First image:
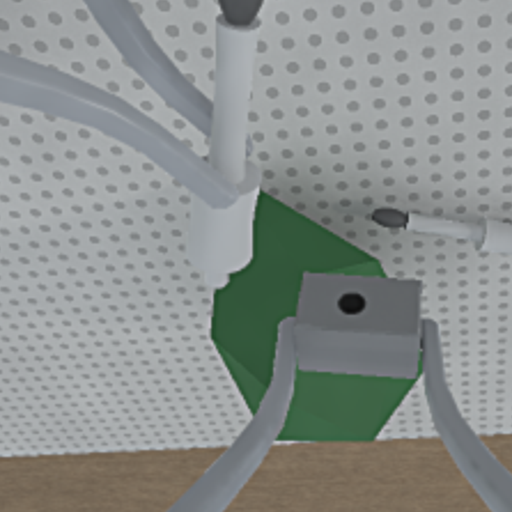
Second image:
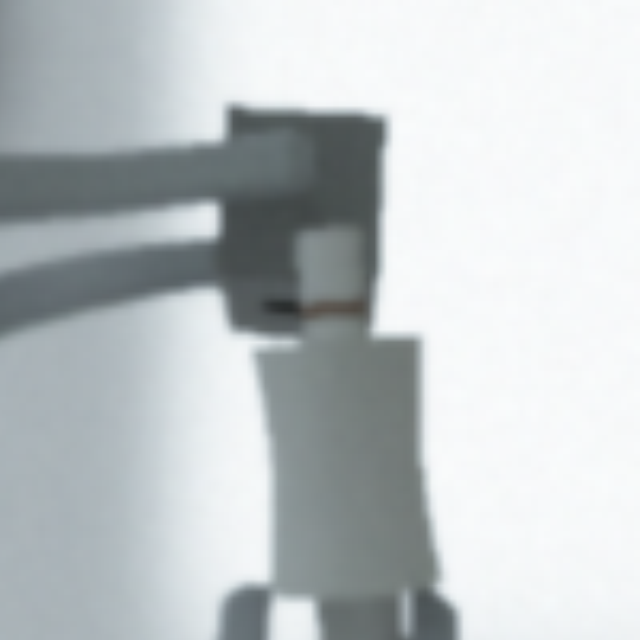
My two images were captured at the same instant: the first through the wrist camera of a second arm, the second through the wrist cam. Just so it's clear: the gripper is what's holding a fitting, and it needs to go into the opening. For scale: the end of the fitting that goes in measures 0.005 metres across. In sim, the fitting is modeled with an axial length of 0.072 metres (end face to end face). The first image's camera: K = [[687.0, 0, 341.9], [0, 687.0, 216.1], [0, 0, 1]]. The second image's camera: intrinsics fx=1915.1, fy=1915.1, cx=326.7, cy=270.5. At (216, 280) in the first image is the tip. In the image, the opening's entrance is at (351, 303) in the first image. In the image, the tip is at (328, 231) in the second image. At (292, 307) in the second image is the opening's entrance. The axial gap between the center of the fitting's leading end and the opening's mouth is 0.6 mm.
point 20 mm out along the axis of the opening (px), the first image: (350, 237)
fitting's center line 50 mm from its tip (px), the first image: (234, 69)
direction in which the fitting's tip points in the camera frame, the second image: [-0.08, -0.99, 0.07]
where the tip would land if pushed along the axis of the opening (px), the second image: (328, 223)
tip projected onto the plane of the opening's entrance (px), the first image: (216, 282)
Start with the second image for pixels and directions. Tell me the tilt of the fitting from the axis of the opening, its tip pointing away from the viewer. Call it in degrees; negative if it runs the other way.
-10
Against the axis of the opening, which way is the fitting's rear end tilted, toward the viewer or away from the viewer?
away
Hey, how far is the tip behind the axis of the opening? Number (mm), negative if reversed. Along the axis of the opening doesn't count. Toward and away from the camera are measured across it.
-29.6
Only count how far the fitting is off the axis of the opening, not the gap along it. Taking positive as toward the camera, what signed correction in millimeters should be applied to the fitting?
-29.6 mm
